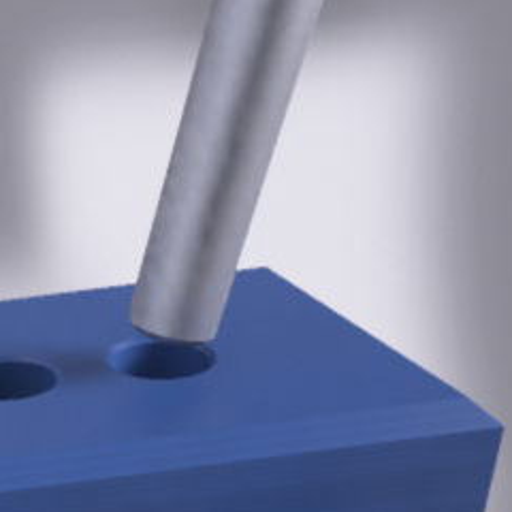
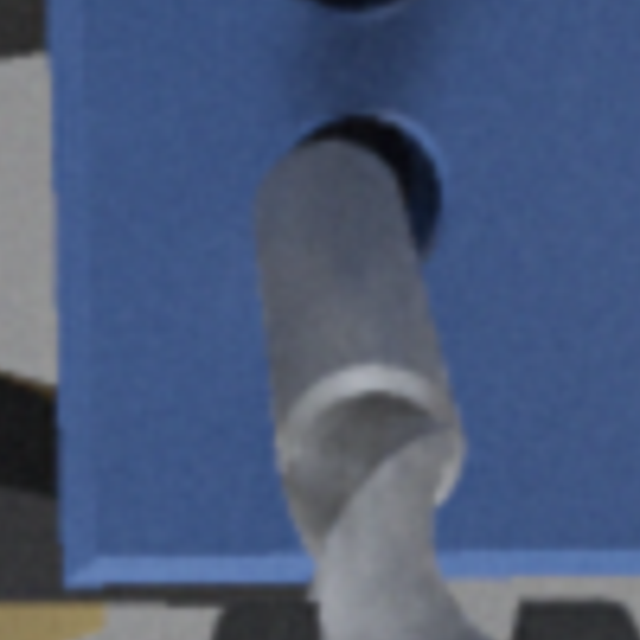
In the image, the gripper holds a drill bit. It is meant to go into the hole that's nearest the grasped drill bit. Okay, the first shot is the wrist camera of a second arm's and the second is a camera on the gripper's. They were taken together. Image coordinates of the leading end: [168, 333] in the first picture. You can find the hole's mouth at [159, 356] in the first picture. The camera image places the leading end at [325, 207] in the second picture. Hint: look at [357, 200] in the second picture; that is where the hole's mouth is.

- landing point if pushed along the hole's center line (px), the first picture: [167, 364]
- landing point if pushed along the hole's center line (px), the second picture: [322, 202]
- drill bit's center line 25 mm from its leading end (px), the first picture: [259, 25]
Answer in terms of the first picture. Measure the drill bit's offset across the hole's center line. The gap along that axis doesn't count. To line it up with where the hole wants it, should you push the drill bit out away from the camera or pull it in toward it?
Push out
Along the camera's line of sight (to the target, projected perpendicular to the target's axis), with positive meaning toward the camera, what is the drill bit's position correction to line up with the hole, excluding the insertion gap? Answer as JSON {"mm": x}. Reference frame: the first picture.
{"mm": -1.7}
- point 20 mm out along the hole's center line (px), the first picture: [165, 131]
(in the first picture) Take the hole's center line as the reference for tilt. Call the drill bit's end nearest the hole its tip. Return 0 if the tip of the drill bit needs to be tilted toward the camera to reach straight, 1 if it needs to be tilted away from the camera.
1
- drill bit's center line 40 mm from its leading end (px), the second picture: [392, 572]
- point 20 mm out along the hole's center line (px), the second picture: [389, 240]
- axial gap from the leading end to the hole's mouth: 3.0 mm
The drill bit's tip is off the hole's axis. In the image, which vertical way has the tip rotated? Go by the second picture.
Up
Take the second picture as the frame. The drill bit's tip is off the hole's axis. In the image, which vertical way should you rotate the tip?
Down
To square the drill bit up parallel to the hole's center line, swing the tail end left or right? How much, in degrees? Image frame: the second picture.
left, 0.9 degrees
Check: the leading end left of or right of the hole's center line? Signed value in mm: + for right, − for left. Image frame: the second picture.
-1.8
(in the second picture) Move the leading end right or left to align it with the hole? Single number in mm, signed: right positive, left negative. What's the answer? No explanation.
1.8
